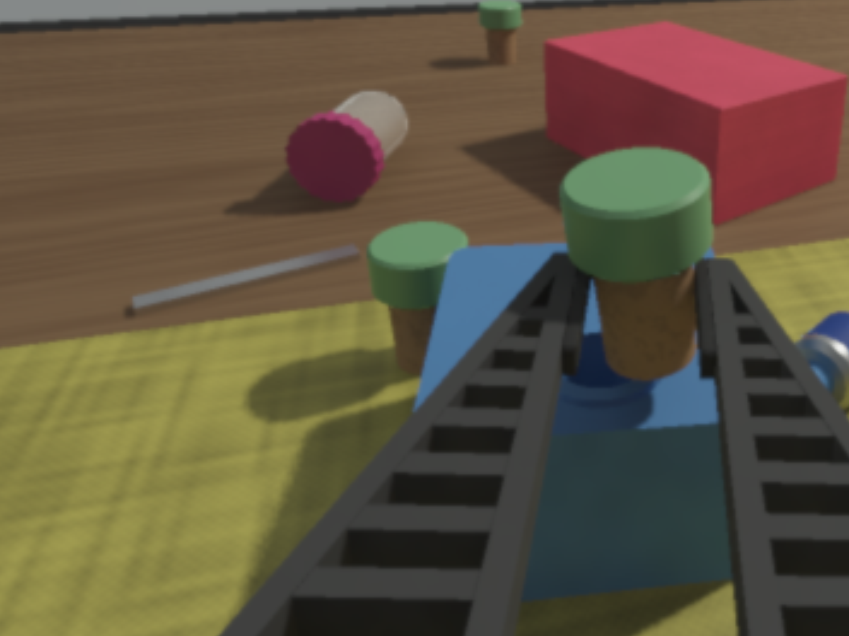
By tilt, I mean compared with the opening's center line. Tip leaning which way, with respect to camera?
Away from the camera.
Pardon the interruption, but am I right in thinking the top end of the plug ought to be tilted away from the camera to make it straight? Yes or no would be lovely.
Yes
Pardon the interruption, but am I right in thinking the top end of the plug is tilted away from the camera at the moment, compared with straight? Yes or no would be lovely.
No
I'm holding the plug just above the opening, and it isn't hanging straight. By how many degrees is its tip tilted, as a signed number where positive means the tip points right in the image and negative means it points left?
6°
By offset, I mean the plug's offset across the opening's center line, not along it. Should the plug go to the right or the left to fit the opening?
It should go to the left.
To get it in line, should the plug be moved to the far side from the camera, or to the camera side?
To the far side from the camera, 6.9 mm.
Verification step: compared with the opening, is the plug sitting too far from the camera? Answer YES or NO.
NO
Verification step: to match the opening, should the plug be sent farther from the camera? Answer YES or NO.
YES
